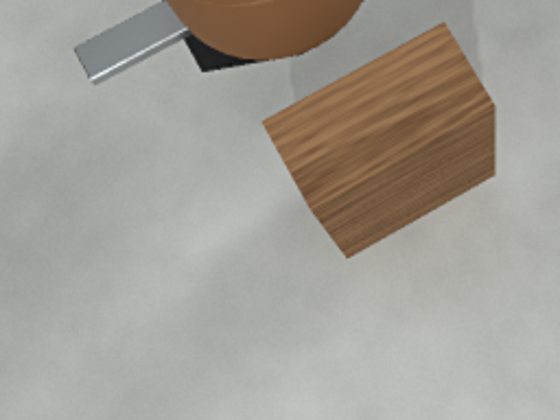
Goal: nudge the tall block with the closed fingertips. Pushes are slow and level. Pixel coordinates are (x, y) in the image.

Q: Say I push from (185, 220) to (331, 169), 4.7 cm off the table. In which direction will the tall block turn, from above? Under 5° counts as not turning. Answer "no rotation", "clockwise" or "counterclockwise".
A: no rotation
